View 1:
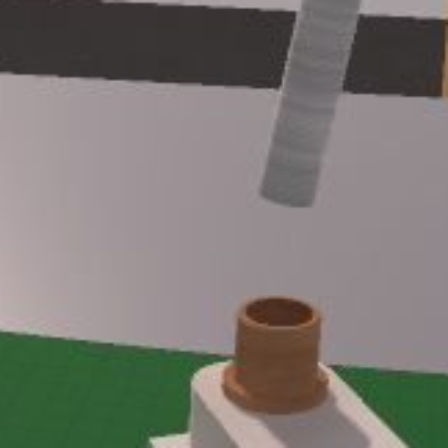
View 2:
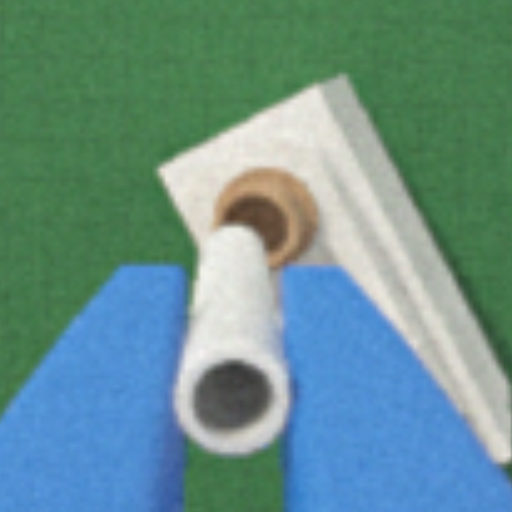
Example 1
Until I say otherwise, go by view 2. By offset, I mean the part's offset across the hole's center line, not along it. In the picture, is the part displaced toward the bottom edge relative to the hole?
Yes
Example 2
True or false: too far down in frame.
True
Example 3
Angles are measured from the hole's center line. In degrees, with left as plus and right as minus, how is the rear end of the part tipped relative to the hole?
-9°
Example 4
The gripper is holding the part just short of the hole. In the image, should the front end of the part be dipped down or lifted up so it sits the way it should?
up
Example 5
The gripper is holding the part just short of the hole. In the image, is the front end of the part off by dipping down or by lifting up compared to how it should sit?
down
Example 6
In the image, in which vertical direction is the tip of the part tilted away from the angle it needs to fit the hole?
Down
